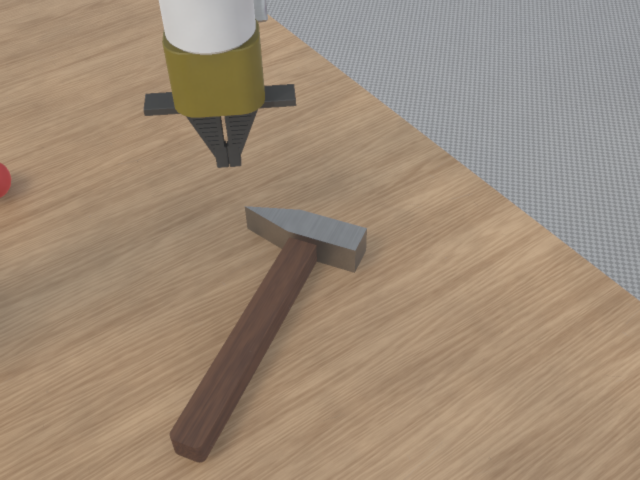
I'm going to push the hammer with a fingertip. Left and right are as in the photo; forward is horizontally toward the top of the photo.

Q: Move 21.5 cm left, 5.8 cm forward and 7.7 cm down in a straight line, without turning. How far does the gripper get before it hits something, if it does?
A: About 22.5 cm
